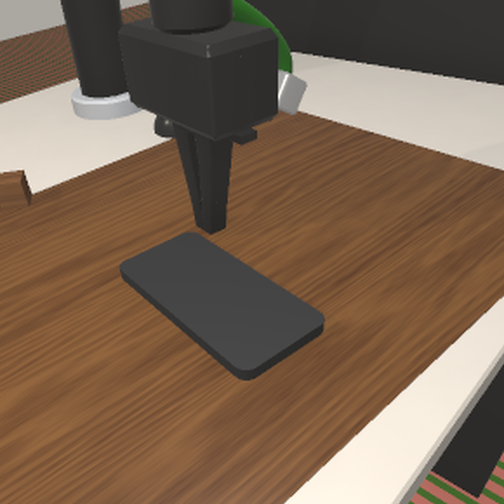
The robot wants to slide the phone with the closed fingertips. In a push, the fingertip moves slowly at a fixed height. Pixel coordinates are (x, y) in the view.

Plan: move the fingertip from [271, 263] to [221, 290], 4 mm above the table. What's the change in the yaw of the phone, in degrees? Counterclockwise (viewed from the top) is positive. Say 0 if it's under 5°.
0
